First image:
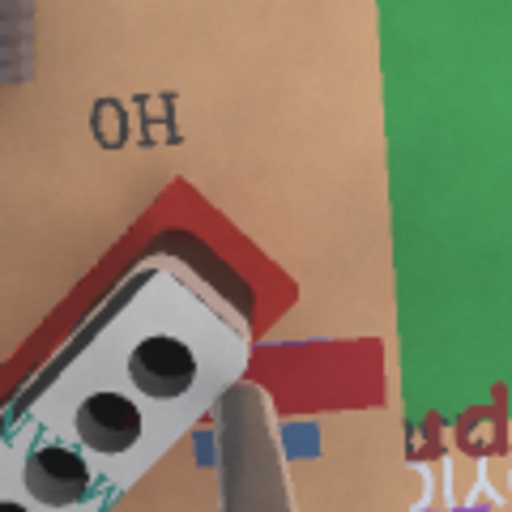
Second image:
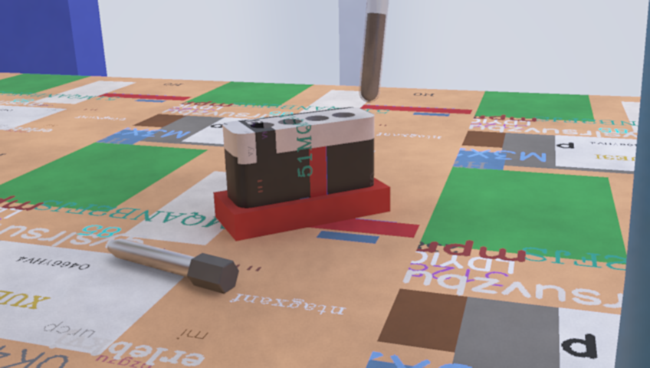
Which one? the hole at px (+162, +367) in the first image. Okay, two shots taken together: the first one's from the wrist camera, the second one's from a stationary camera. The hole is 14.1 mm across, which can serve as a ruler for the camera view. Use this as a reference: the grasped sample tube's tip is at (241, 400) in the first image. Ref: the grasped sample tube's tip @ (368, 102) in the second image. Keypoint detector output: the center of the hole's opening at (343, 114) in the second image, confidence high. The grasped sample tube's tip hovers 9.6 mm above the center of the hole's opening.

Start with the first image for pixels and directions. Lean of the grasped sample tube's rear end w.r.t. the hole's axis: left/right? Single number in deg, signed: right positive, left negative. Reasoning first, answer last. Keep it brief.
Tip at (241, 400)
30 mm back along its center line: (250, 458)
If it were straight, that would be at (233, 459)
The difference has a component of 15.7 px right
At about 5.67 px/mm, that's 15.7 / 5.67 = 2.8 mm
Its rear end leans asin(2.8 / 30) = 5° that way, so its tip points left
So: 5
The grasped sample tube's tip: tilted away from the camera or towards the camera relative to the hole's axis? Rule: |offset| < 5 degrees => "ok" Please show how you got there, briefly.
Tip at (241, 400)
30 mm back along its center line: (250, 458)
If it were straight, that would be at (233, 459)
The difference has a component of 4.3 px towards the camera
At about 5.27 px/mm, that's 4.3 / 5.27 = 0.8 mm
Its rear end leans asin(0.8 / 30) = 2° that way, so its tip points away from the camera
So: ok
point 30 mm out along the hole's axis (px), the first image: (143, 419)
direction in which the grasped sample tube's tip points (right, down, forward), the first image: [-0.12, -0.27, 0.96]
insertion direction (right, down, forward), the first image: [-0.02, -0.27, 0.96]
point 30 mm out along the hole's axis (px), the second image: (342, 64)
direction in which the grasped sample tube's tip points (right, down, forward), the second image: [-0.07, 0.93, 0.36]
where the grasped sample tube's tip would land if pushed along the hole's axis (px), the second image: (368, 118)
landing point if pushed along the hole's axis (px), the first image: (243, 384)
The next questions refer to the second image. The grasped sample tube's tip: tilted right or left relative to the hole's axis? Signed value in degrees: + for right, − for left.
-5
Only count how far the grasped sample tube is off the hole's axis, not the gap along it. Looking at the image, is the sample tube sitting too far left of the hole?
No
